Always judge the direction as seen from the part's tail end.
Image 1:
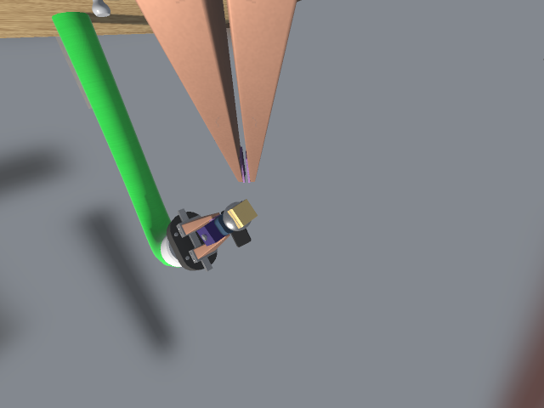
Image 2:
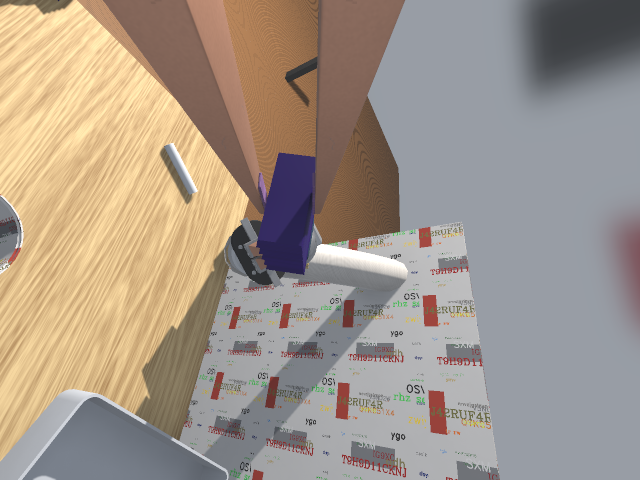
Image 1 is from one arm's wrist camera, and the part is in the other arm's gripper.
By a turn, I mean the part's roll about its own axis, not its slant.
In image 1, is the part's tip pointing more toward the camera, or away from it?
Toward
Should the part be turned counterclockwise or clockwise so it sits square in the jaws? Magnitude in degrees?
Counterclockwise, 9 degrees
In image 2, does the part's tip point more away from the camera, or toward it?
Away
